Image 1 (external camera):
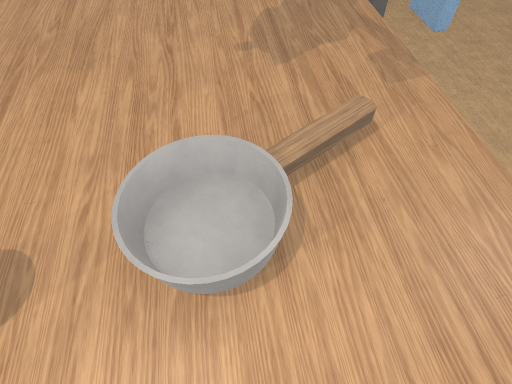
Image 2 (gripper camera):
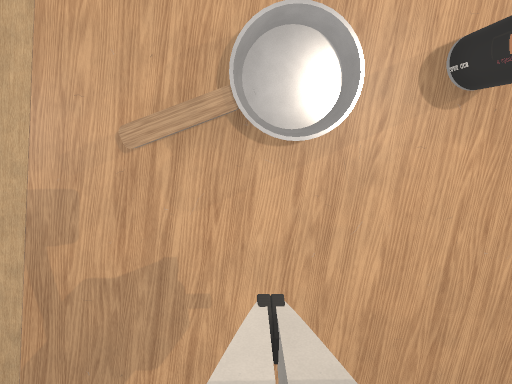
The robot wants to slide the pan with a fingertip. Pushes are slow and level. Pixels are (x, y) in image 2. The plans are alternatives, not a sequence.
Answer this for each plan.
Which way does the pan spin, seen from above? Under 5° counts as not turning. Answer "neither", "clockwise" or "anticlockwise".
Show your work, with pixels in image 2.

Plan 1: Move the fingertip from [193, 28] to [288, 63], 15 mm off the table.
Center of mass: [283, 80]
Looking along the push, its line passes 15 mm left of the center of mass.
Pushing on the left turns it clockwise.
Answer: clockwise

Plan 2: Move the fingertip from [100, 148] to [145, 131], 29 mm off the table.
Center of mass: [283, 80]
Looking along the push, its line passes 1 mm right of the center of mass.
That leaves almost no lever to turn it.
Answer: neither
